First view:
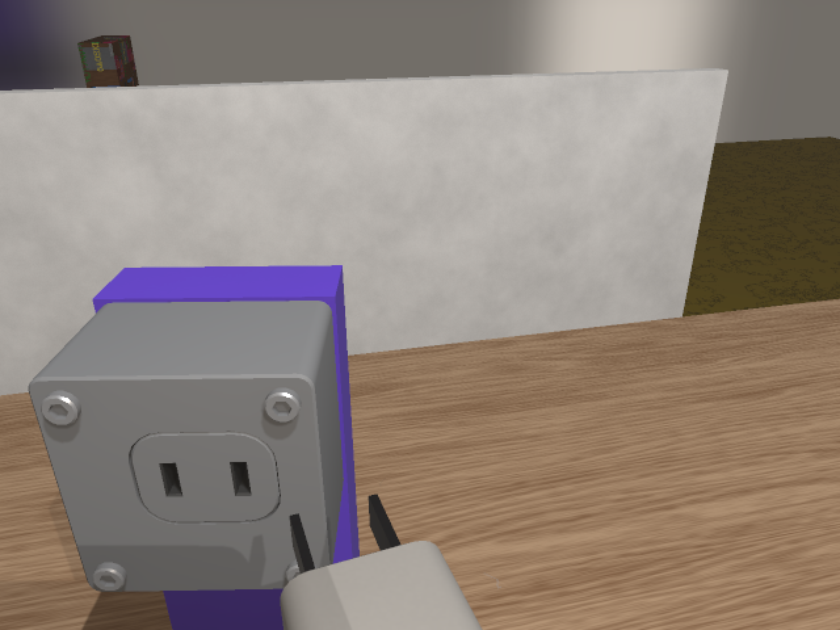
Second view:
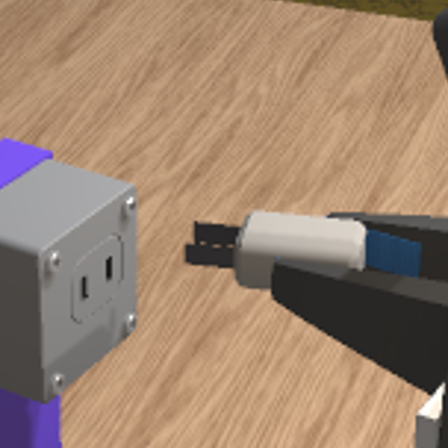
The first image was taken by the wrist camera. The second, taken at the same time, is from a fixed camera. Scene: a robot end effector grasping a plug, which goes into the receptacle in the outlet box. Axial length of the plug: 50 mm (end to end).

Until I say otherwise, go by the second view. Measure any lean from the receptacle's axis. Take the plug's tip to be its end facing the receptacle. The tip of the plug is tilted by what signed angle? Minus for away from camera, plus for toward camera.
+16°

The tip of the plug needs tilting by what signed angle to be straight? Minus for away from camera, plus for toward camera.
-16°

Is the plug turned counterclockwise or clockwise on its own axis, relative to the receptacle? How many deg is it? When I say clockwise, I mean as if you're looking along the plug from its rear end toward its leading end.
0°

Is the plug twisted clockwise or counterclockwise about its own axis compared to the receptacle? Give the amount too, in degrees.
0°

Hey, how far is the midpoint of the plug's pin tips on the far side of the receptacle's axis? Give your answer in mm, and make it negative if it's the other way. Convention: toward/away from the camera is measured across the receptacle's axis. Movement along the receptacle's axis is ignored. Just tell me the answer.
18

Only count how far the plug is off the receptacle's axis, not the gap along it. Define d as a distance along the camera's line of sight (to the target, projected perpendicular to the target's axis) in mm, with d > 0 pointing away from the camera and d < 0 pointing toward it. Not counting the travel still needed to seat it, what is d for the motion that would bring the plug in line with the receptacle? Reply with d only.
-18

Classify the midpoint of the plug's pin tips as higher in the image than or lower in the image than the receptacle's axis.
Higher

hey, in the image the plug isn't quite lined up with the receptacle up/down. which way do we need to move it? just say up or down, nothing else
down

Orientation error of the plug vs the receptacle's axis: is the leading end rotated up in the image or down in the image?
Down
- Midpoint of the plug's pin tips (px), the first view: [334, 518]
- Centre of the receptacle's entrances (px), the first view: [205, 479]
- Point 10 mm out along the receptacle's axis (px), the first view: [190, 518]
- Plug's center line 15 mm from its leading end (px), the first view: [360, 588]
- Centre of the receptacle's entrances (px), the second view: [97, 278]
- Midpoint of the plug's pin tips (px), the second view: [188, 242]
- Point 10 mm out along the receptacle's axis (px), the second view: [126, 288]
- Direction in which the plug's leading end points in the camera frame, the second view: [-0.98, -0.10, 0.17]
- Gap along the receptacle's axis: 15 mm
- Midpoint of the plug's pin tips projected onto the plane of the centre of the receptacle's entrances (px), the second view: [144, 228]
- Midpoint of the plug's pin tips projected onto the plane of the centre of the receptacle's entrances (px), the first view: [342, 458]
